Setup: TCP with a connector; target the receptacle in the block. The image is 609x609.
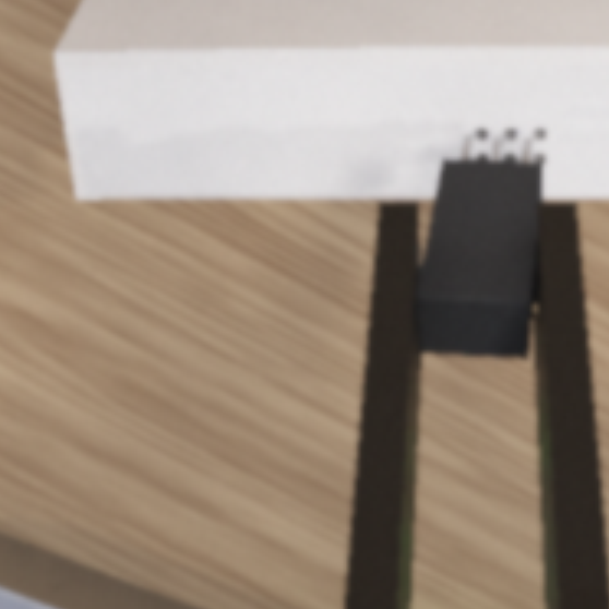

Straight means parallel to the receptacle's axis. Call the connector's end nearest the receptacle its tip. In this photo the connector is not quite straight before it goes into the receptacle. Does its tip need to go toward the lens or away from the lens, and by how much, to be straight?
Away from the lens, 5°
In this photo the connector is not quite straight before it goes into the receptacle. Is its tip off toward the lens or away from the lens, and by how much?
Toward the lens, 5°
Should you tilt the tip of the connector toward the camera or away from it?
away
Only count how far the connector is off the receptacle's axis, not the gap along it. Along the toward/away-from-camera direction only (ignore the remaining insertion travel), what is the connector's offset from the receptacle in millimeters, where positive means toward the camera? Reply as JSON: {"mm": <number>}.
{"mm": 3.0}
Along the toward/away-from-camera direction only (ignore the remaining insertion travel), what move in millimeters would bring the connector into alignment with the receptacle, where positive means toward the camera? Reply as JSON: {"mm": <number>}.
{"mm": -3.0}
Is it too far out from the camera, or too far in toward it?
Too far in toward the camera, 3.0 mm.
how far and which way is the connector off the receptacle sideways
1.4 mm left
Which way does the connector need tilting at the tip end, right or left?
Left
